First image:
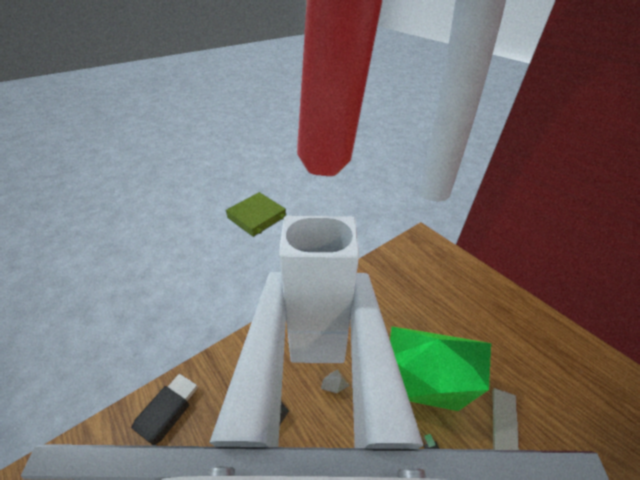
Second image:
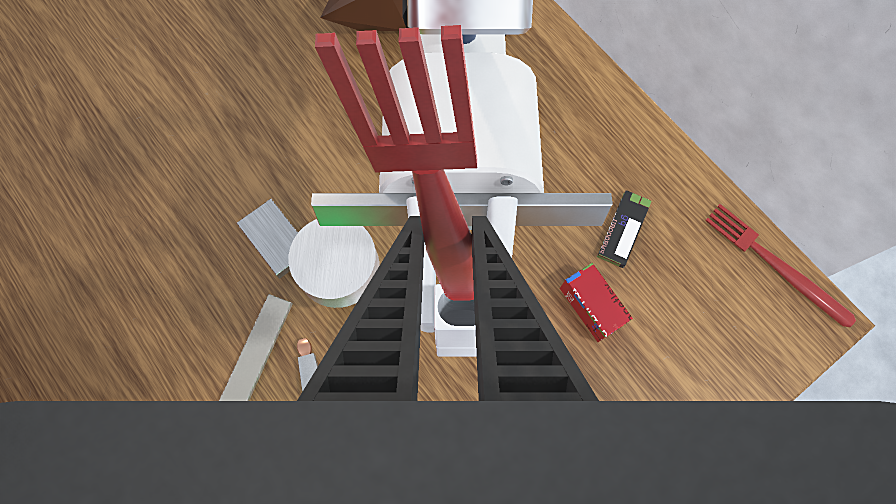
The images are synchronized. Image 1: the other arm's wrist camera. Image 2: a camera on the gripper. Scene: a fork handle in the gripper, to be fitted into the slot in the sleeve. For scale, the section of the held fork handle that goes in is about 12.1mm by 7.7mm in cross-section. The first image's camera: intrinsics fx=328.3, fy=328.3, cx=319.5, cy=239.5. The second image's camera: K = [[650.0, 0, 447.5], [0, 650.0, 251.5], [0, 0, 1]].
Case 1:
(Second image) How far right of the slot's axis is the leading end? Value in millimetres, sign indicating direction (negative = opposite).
-0.5
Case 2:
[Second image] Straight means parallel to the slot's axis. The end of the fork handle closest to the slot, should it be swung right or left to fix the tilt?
It should be swung left.
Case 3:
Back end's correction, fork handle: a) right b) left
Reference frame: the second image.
a
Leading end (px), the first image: (322, 170)
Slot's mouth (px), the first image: (319, 234)
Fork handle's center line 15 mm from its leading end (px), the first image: (331, 104)
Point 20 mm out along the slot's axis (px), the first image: (320, 170)
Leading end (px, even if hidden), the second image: (463, 291)
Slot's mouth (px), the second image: (463, 306)
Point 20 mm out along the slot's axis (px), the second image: (465, 291)
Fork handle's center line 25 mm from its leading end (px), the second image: (457, 269)
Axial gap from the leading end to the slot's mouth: 20.1 mm
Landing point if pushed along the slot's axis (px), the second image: (462, 306)
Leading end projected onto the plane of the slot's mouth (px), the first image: (321, 234)
